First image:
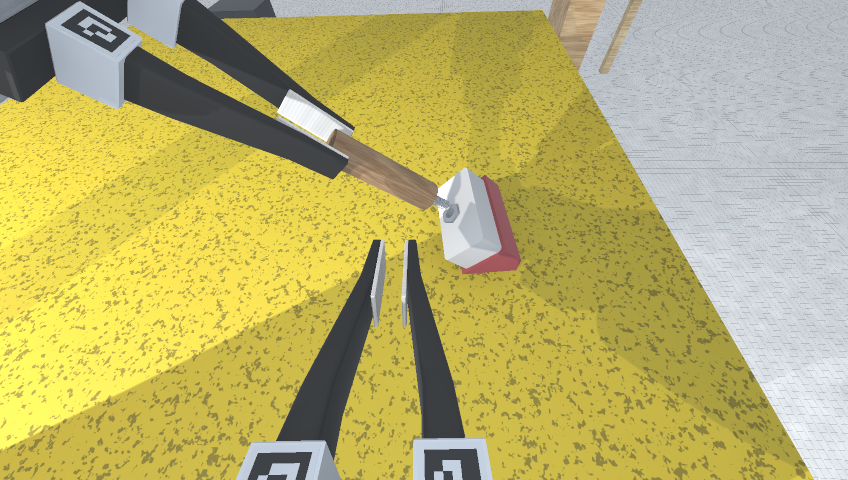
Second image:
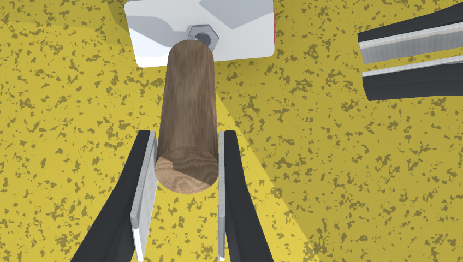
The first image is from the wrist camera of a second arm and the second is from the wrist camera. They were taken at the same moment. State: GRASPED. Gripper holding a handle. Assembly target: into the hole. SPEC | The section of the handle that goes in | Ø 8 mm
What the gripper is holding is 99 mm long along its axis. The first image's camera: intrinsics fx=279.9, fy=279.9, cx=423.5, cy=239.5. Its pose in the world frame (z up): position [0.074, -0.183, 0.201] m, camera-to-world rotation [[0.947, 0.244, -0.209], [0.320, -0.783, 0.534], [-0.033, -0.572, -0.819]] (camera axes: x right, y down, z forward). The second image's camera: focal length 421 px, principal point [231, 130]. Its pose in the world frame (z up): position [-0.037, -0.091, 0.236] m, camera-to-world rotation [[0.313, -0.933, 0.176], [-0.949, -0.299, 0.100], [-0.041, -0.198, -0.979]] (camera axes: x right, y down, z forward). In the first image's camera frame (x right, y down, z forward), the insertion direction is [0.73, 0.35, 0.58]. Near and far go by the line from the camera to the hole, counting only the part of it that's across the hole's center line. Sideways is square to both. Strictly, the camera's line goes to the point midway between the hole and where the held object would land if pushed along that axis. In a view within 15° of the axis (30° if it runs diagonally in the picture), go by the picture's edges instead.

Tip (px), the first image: [446, 206]
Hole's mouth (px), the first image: [449, 212]
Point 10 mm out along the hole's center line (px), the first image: [441, 207]
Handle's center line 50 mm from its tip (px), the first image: [396, 179]
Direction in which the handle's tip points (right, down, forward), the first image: [0.76, 0.30, 0.57]
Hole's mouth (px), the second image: [202, 40]
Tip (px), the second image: [191, 43]
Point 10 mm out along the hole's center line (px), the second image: [201, 48]
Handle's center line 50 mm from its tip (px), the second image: [189, 93]
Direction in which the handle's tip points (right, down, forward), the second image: [-0.06, -0.59, 0.80]
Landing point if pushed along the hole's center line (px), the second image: [191, 41]
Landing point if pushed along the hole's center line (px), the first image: [449, 207]
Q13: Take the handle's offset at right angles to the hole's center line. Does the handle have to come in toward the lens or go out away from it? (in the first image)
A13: in
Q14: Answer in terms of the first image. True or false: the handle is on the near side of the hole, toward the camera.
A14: False
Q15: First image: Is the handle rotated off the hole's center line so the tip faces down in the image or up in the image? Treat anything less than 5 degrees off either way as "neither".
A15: neither
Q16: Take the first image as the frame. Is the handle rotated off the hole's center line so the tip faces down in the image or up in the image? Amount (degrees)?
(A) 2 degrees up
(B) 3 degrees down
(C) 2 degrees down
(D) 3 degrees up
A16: D
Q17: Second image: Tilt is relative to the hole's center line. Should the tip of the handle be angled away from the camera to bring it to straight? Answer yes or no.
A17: yes
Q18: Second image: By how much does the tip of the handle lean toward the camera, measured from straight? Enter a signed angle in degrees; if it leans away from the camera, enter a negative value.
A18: 2°
